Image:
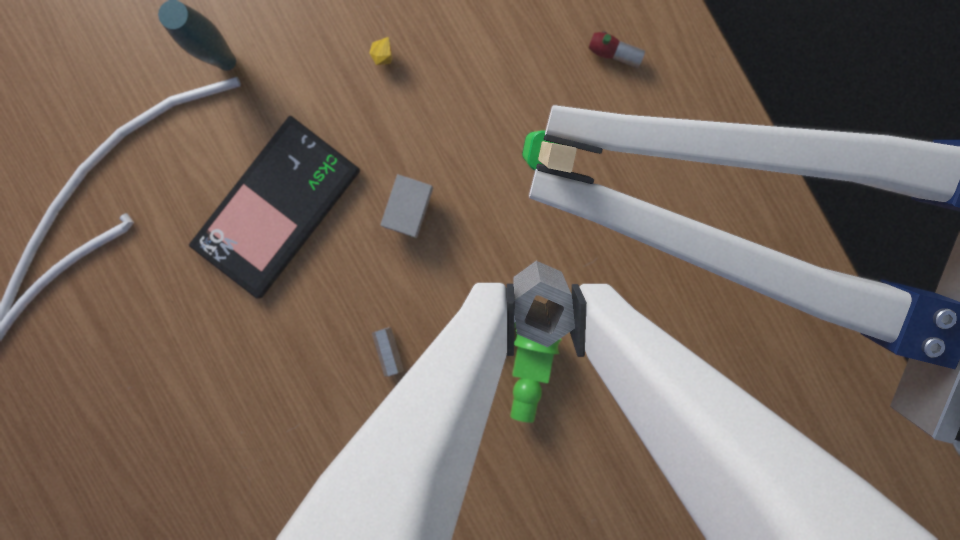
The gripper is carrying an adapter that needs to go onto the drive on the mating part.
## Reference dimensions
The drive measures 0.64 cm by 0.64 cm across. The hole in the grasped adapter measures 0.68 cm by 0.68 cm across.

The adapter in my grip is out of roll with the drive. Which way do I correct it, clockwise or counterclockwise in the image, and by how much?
Counterclockwise, by 12°.

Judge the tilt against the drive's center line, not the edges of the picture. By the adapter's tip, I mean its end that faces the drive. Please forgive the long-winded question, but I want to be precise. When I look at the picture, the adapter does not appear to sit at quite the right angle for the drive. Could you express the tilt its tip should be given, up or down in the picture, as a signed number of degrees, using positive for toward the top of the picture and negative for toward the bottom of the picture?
+3°

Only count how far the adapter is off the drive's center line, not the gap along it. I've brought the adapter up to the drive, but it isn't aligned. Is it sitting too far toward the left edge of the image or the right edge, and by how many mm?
The left edge, 5.2 mm

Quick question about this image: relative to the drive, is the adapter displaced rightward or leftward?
It's displaced leftward.

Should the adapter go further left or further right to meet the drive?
right

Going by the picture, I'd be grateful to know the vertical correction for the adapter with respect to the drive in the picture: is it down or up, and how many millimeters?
Up, 33.5 mm
